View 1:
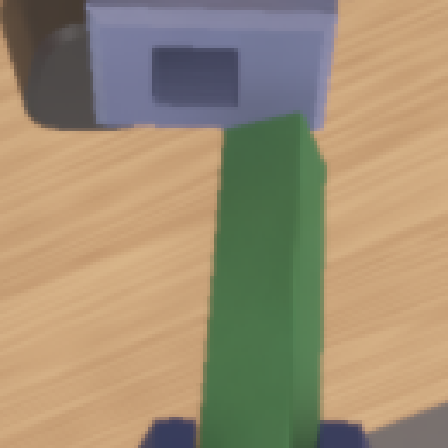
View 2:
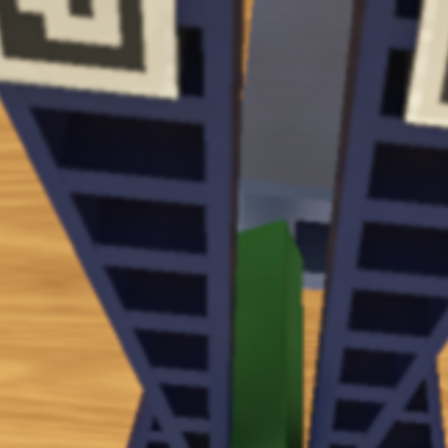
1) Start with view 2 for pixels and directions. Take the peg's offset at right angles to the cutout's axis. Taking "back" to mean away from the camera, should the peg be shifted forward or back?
back
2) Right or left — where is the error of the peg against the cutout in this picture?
Left
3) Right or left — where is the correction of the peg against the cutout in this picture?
Right
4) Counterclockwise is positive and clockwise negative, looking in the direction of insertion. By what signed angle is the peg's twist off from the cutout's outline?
+22°
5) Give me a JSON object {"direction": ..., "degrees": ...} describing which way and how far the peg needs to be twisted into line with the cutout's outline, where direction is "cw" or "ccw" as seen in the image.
{"direction": "cw", "degrees": 22}
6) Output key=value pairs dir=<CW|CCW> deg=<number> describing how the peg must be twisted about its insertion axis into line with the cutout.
dir=CW deg=22
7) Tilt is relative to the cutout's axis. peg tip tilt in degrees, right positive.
-3
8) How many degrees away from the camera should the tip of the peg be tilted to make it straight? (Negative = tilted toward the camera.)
5°
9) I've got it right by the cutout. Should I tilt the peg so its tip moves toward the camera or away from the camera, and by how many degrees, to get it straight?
Tip away from the camera, 5°
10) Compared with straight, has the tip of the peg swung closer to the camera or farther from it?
closer
